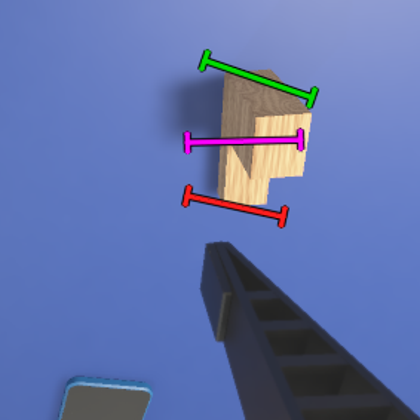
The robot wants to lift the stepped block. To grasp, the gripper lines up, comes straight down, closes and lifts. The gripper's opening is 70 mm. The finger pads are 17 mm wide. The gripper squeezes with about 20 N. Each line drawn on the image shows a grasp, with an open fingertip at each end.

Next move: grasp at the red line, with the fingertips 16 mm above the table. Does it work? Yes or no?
No
